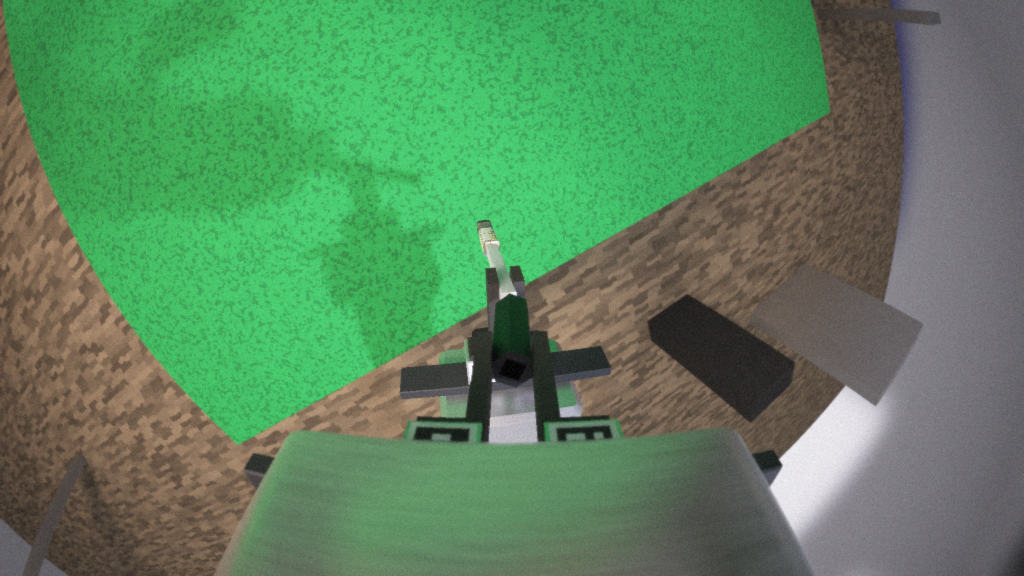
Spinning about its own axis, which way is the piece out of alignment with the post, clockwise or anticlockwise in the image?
It's out clockwise.

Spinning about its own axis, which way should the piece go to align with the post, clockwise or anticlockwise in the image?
It should go anticlockwise.

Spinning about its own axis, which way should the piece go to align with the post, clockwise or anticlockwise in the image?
It should go anticlockwise.

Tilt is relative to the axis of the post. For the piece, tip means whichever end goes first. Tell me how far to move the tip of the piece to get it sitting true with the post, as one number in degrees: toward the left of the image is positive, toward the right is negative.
8°

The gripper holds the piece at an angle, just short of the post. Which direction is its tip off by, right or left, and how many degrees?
Right, 8 degrees
